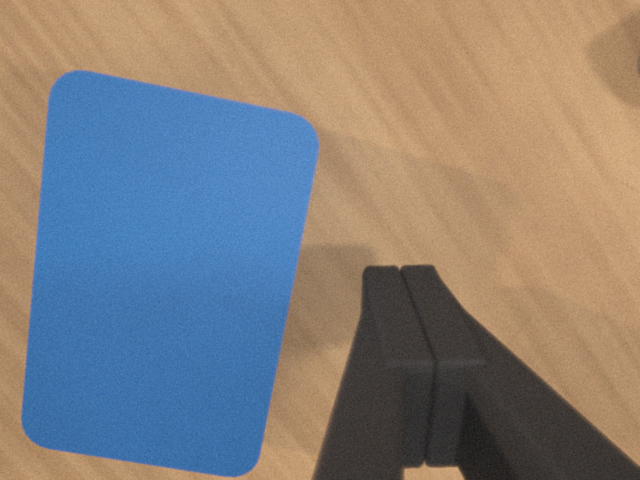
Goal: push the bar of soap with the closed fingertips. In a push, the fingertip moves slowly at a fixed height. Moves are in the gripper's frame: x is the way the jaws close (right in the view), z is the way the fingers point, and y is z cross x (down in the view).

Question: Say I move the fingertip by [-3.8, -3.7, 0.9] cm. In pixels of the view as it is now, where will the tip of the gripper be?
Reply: [226, 148]

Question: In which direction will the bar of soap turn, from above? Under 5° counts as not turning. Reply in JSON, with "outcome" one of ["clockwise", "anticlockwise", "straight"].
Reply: {"outcome": "anticlockwise"}
